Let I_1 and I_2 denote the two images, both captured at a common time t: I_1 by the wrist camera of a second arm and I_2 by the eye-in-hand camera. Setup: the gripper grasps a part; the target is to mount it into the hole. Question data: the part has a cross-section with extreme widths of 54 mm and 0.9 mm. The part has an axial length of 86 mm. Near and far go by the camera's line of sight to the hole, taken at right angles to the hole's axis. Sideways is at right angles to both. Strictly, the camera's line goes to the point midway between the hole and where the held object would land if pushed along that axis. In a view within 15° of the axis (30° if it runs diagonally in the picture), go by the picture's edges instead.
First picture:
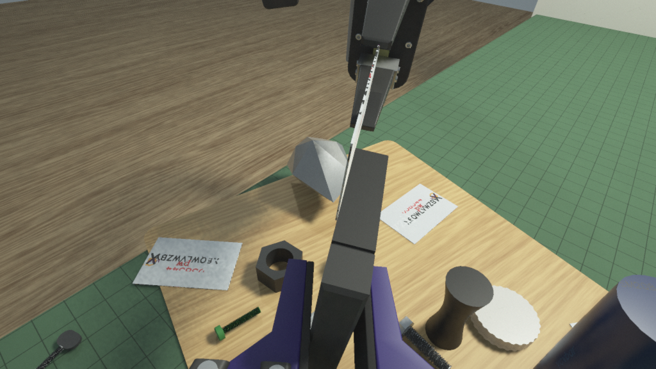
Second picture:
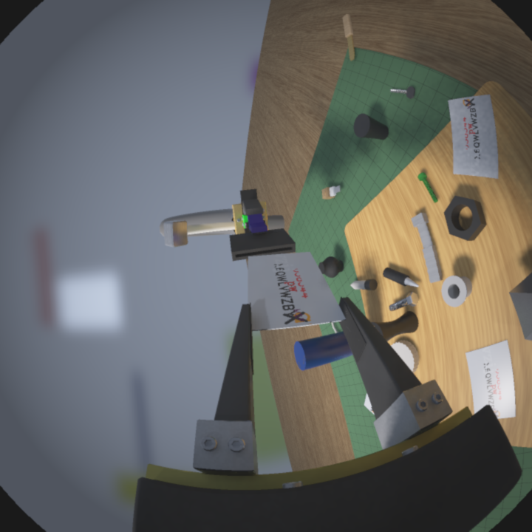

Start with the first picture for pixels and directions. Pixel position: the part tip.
(342, 187)

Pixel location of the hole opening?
(353, 217)

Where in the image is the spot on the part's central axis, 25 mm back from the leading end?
(353, 147)

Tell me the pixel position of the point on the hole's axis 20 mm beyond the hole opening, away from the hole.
(361, 181)

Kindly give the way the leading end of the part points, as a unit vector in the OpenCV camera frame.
[-0.23, 0.76, -0.61]

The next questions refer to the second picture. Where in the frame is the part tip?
(279, 254)

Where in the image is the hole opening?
(264, 252)

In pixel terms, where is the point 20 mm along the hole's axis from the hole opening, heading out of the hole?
(268, 261)

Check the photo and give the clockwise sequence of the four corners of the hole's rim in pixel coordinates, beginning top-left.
(235, 254), (292, 246), (292, 249), (235, 257)

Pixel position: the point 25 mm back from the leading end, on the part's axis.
(283, 269)

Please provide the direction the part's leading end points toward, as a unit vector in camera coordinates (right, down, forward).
[-0.07, -0.49, 0.87]

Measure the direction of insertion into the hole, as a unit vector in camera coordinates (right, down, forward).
[-0.20, -0.47, 0.86]

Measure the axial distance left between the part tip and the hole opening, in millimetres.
23.1

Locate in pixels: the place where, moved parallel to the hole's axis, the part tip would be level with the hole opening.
(273, 244)

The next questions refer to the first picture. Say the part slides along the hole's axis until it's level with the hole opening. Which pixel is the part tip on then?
(331, 228)

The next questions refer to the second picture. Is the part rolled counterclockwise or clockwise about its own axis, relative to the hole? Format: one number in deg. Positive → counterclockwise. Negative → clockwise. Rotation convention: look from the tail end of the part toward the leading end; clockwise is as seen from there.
0

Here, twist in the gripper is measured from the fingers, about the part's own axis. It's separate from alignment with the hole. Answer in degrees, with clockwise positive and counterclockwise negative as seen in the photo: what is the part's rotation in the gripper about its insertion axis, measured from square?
-3°

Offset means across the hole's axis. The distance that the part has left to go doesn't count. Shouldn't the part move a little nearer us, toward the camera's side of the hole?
No

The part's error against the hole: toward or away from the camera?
Toward

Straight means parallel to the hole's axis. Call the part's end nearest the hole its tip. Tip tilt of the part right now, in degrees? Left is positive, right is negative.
-7°

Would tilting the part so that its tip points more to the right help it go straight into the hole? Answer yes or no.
no

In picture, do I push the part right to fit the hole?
No

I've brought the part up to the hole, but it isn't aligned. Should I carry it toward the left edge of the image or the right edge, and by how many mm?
The left edge, 11.1 mm
